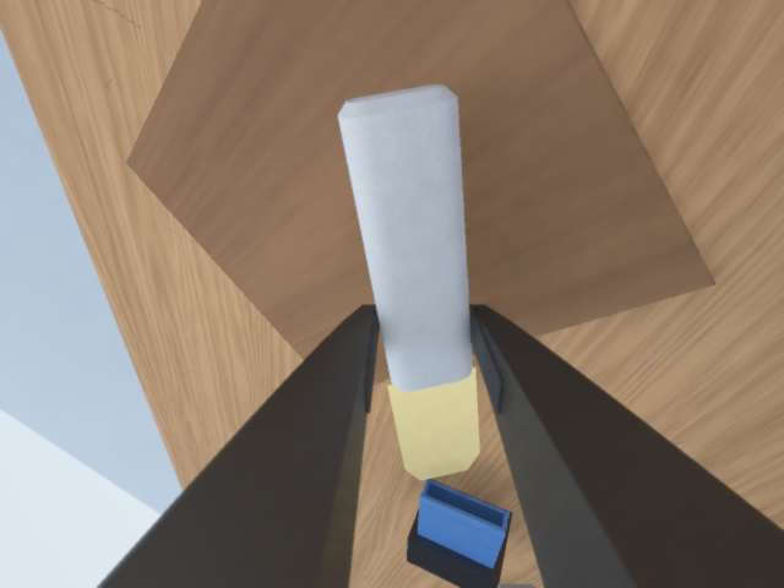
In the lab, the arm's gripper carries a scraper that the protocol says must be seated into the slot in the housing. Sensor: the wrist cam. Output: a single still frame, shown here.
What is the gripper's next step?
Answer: Swing the scraper's back end 9.1° right and 3.2° to the near side, pivoting on its tip. Roll it 32.6° clockwise, as seen from its back end. Shift the scraper 8 mm right and 1 mm to the near side. Then guide it straight in.

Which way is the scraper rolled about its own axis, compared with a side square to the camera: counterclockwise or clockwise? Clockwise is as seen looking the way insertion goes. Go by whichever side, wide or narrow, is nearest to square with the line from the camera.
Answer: counterclockwise

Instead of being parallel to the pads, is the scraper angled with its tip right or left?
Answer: right

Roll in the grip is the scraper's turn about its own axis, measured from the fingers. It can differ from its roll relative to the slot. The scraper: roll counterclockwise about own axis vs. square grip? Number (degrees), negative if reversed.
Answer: 9.4
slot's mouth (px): [464, 504]
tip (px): [443, 473]
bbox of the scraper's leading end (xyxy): [420, 466, 467, 480]
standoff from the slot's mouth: 13 mm
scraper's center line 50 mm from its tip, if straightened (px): [457, 363]
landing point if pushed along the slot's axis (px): [441, 494]
